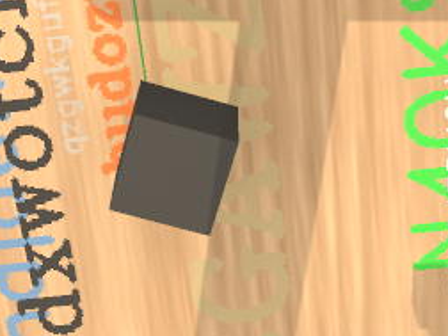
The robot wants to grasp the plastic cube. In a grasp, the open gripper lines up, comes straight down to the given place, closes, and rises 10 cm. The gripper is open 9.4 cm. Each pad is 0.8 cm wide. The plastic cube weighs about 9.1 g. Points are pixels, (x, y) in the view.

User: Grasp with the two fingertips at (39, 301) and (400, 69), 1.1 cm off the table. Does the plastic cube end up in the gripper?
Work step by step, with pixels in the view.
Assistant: Way in: clear.
The fingers overlap it by 1.1 cm from their tips.
They meet a corner or a slope.
That's too steep for friction to hold.
Answer: No
